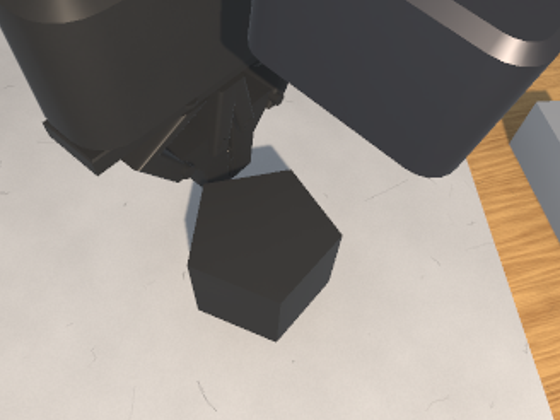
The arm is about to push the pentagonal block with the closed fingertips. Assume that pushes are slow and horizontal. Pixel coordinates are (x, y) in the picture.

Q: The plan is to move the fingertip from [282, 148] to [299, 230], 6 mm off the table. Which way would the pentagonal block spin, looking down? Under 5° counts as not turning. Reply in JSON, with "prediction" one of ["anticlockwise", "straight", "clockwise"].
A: {"prediction": "clockwise"}
